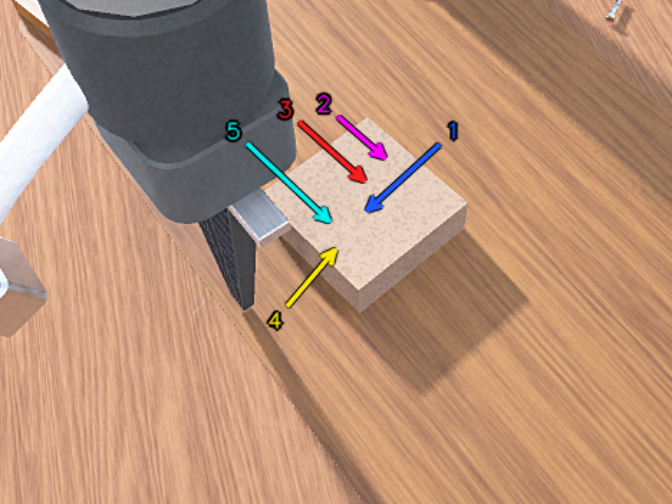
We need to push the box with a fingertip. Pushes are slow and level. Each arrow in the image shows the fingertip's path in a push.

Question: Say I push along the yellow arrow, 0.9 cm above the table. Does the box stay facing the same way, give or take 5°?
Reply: Yes.
